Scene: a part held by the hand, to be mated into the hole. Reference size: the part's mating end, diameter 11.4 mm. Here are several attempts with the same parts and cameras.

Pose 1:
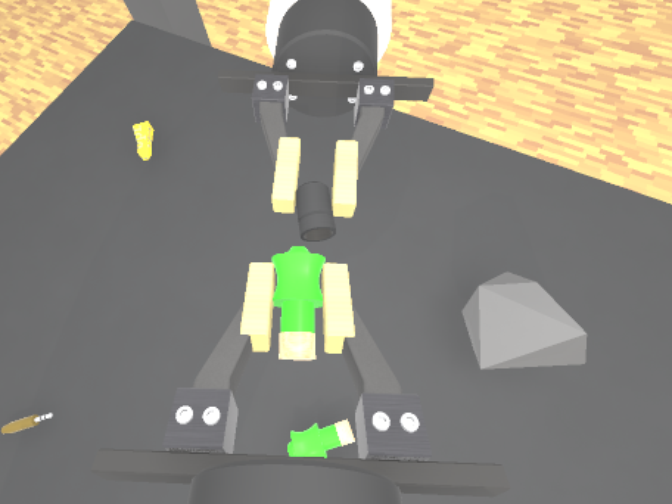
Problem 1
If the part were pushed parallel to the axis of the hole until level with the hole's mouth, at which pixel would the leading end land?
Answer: (297, 236)

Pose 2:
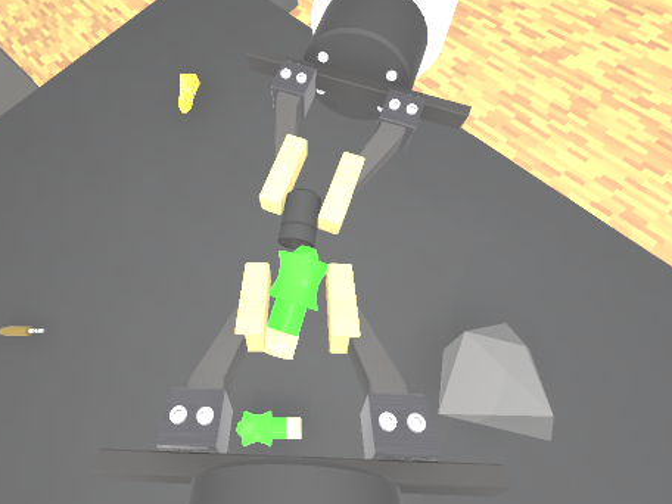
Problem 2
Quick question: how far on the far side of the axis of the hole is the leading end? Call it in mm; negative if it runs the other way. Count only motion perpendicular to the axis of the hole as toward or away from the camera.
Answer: -0.2
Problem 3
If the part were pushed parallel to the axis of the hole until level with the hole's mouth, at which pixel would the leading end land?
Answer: (308, 246)

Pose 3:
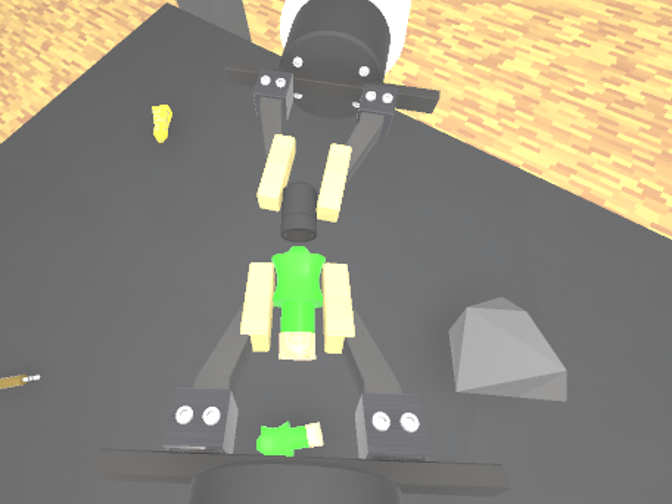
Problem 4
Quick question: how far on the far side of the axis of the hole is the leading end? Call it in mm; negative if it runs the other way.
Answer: 0.0
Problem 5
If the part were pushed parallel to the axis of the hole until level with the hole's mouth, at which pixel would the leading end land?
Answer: (298, 235)
